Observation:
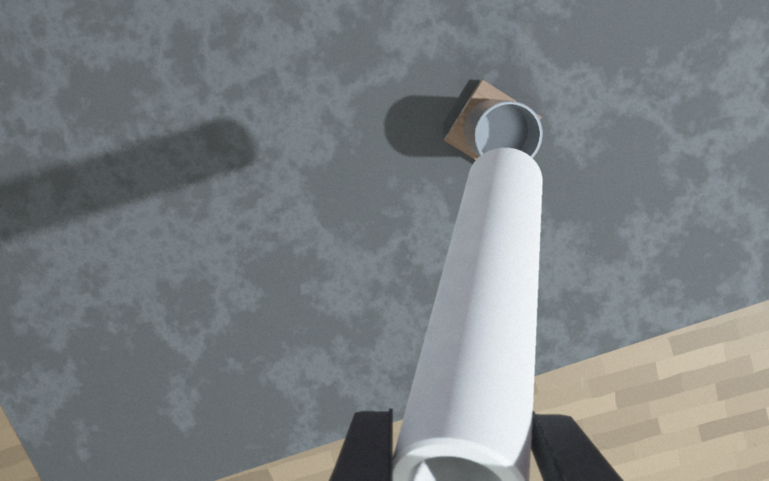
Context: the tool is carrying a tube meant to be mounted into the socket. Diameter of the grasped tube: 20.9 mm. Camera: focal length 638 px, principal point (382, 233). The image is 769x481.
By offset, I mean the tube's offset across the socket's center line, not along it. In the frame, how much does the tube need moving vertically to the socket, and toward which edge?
7.6 mm, toward the top edge
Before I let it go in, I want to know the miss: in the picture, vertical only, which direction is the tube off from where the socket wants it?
Down
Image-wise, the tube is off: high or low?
Low
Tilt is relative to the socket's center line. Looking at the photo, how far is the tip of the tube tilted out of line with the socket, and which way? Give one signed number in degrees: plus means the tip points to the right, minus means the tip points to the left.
12°
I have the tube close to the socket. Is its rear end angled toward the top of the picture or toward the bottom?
Bottom
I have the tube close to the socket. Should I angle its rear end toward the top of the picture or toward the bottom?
Top
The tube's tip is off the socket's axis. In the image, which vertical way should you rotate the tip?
Down
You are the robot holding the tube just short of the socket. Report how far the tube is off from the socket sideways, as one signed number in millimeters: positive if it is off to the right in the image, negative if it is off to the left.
-14.3 mm
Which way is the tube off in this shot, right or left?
It's off to the left.
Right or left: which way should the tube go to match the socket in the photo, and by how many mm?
Right, 14.3 mm
